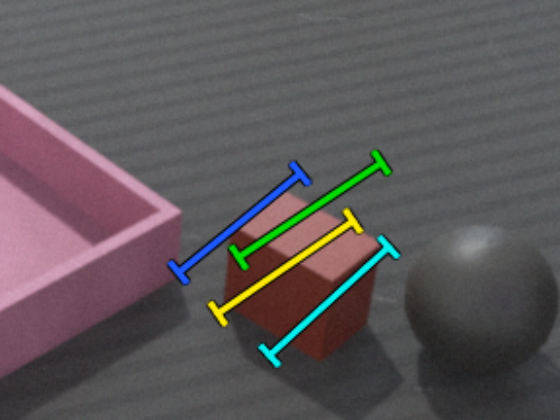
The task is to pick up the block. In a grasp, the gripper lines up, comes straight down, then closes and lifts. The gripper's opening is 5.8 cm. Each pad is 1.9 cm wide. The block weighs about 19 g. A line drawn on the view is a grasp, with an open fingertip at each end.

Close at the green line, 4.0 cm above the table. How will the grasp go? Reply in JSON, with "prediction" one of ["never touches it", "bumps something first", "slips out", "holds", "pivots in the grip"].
{"prediction": "never touches it"}
